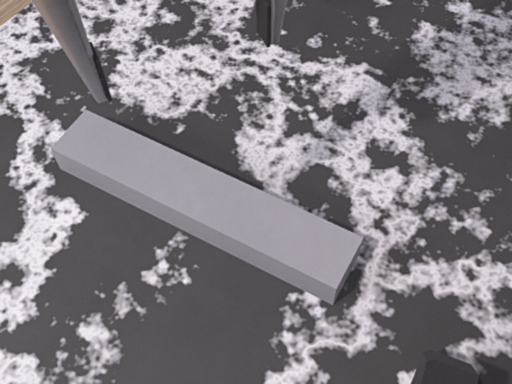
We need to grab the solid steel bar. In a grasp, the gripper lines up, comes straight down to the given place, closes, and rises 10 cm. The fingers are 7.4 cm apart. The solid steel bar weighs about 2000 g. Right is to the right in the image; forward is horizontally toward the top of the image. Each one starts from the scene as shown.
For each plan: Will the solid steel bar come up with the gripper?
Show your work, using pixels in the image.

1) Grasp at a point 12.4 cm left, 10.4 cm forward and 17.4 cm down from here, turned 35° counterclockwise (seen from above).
Open fingertips: (29, 161) and (91, 96)
Their height above the table: 1.4 cm
Way in: clear.
Between the pads: nothing. They close 0.8 cm to the side of it.
Answer: No

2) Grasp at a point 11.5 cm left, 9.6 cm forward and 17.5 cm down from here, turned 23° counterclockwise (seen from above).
Open fingertips: (32, 165) and (108, 108)
Their height above the table: 1.4 cm
Way in: clear.
The fingers overlap it by 1.3 cm from their tips.
They meet a corner or a slope.
That's too steep for friction to hold.
Answer: No
